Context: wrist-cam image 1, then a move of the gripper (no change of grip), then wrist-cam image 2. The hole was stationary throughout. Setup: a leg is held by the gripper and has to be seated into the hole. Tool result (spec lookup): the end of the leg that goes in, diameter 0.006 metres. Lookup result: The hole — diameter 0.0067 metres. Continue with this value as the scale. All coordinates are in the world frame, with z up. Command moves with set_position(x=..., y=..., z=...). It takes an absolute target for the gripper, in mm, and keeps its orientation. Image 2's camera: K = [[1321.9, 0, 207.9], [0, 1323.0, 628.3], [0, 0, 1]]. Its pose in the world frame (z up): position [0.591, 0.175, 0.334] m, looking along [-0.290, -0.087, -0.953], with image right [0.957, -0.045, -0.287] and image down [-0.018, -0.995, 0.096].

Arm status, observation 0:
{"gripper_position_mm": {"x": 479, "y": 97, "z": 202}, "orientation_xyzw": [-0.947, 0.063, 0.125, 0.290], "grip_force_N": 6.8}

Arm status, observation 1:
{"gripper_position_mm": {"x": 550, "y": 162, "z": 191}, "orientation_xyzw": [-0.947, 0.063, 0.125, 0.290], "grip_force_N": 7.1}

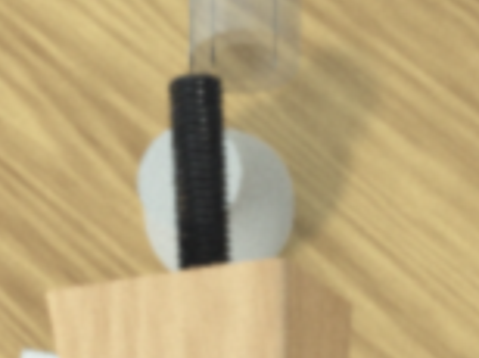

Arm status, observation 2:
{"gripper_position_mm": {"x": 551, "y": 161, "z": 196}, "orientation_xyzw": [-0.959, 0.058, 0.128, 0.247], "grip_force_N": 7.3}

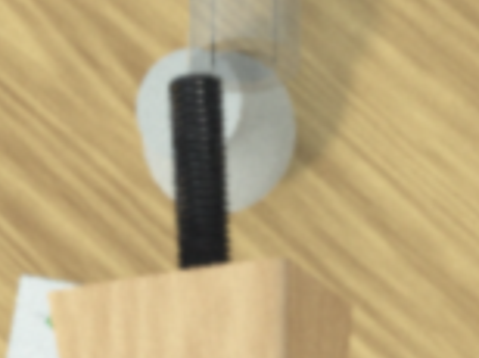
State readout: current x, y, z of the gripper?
{"x": 551, "y": 161, "z": 196}
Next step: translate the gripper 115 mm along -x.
set_position(x=436, y=161, z=196)
